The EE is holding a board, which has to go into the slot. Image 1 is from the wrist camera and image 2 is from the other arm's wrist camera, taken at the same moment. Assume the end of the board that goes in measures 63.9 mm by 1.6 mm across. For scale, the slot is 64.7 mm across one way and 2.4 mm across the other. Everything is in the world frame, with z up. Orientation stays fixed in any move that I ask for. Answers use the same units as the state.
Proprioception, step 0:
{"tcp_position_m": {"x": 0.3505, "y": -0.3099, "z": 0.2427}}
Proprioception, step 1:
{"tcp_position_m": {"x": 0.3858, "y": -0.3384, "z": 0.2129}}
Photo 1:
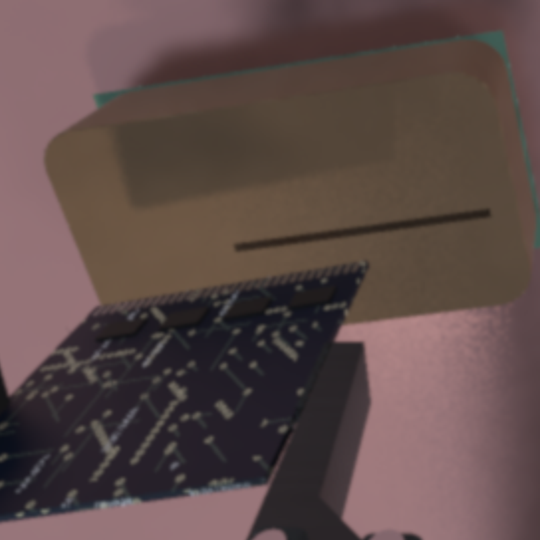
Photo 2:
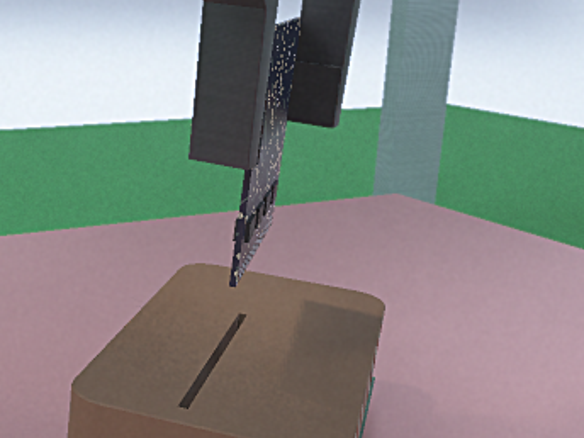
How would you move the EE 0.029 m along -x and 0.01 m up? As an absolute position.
{"x": 0.3568, "y": -0.3384, "z": 0.2229}
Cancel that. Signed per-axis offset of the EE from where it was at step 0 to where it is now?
{"x": 0.0353, "y": -0.0285, "z": -0.0298}
